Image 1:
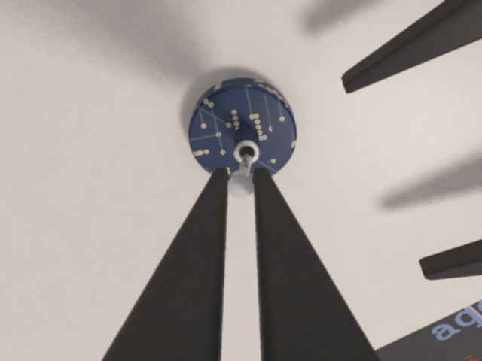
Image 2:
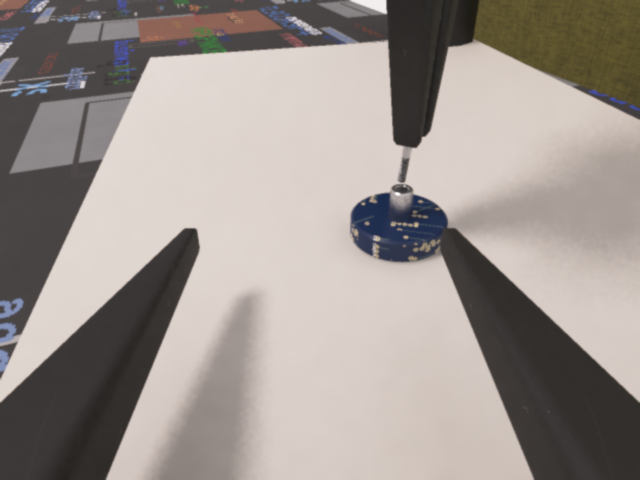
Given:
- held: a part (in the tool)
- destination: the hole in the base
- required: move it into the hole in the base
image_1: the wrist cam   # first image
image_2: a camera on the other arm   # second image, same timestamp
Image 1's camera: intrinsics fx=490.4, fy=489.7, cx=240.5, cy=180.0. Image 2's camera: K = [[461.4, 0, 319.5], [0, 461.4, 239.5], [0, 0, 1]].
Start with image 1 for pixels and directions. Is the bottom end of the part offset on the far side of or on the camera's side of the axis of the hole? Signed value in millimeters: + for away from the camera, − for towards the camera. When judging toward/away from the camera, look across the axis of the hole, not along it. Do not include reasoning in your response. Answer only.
0.6

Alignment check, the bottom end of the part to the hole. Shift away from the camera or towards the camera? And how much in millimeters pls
Towards, 0.6 mm

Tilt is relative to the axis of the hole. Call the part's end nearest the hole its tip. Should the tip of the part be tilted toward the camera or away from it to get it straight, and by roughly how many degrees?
Toward the camera, 4°

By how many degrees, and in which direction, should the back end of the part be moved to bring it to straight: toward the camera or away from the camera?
4°, away from the camera

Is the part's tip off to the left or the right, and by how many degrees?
The right, 6°

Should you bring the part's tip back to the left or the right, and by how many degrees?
The left, 6°
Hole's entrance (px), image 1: (246, 153)
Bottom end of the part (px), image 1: (246, 159)
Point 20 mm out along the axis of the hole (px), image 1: (247, 188)
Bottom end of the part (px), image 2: (401, 181)
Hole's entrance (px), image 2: (402, 188)
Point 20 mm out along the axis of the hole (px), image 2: (407, 133)
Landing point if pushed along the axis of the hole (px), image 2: (400, 188)
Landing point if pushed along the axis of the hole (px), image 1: (246, 154)

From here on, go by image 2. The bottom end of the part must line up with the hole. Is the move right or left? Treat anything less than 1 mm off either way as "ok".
ok
